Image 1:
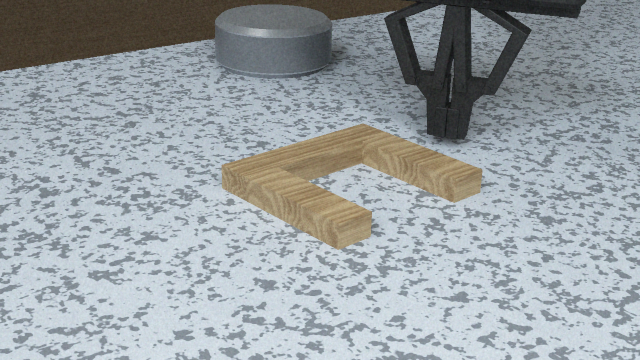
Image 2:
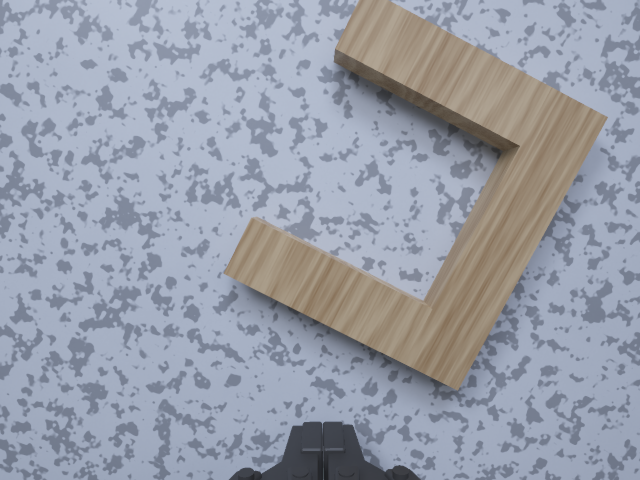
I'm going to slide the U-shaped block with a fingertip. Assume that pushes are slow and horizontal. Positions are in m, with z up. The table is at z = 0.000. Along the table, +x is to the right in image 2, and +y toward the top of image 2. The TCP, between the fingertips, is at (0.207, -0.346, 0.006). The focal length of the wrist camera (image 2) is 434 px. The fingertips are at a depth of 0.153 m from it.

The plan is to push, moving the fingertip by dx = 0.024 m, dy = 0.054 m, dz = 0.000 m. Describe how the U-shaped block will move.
It slides along with almost no turn.

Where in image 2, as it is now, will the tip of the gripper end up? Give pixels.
(392, 286)

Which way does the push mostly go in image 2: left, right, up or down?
up
